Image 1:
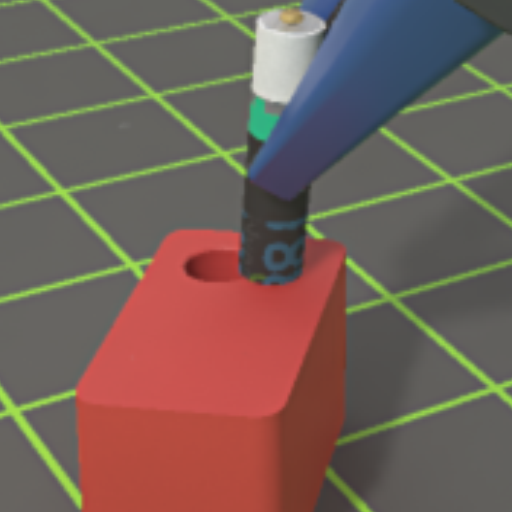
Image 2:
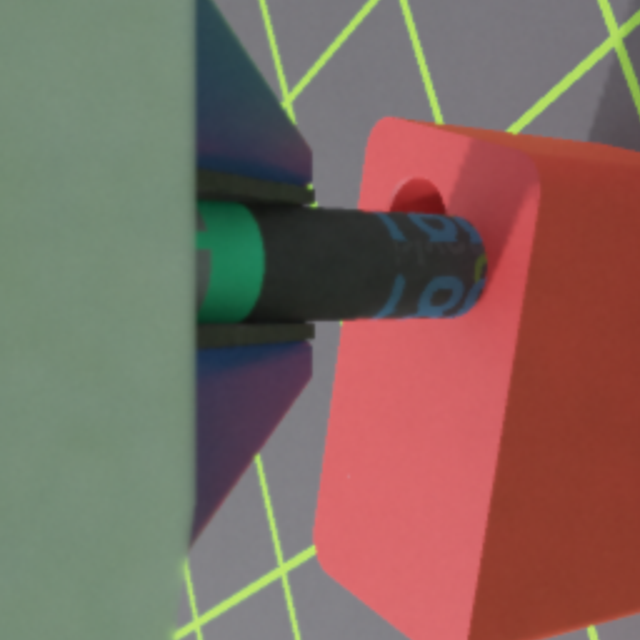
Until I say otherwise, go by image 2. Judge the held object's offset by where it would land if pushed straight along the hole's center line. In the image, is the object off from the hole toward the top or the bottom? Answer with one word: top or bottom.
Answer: bottom
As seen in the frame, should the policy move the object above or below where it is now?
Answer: Above
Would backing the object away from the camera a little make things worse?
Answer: No
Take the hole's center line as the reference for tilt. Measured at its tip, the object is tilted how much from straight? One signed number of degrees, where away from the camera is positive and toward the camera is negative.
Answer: +4.8°
